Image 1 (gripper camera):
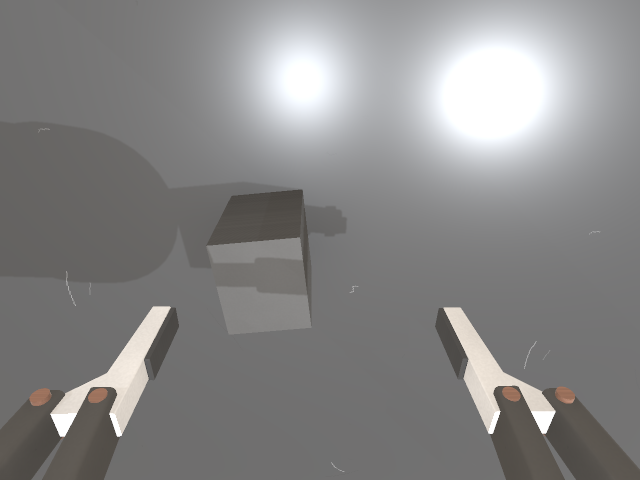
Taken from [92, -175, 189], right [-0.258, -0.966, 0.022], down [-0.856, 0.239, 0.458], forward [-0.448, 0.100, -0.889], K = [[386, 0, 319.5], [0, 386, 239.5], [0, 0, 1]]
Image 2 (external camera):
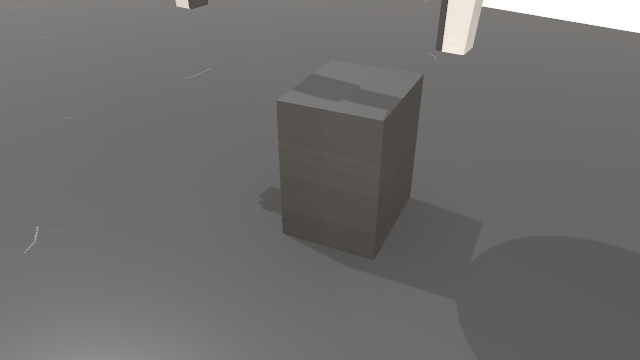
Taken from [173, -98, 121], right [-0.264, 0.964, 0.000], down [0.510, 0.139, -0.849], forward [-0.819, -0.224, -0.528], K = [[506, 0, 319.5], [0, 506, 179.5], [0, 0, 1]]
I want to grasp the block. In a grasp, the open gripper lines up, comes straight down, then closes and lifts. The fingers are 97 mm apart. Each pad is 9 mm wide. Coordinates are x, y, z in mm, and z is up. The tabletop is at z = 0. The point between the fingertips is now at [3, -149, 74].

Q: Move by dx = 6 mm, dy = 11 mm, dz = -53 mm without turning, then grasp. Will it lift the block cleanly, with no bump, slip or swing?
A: Yes
